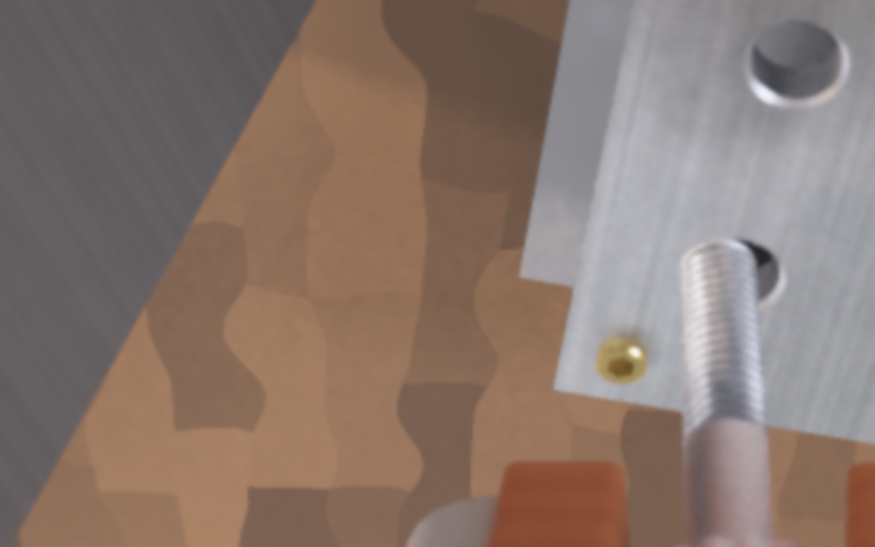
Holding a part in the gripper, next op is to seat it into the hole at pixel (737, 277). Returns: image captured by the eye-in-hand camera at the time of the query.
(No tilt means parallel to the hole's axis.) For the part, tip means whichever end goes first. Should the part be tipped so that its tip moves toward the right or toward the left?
Its tip should move toward the right.
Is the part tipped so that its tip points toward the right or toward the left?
Its tip points toward the left.
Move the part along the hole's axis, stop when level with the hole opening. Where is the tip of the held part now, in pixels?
(725, 182)
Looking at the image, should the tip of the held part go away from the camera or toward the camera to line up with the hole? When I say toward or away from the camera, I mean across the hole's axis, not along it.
away
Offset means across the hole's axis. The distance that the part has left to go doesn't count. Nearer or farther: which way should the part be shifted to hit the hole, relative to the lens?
Farther
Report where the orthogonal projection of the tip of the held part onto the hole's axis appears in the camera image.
(731, 363)
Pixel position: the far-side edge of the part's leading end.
(716, 290)
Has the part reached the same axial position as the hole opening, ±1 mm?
no
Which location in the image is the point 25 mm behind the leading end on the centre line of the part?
(729, 535)
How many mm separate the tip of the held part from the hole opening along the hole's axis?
10.8 mm
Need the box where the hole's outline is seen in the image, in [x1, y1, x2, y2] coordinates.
[694, 244, 779, 309]
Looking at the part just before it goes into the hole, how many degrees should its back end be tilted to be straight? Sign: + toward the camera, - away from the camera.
+4.9°
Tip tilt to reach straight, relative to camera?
4.9° away from the camera.
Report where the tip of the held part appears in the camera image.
(718, 264)
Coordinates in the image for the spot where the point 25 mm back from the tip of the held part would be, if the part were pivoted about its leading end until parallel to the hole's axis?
(697, 513)
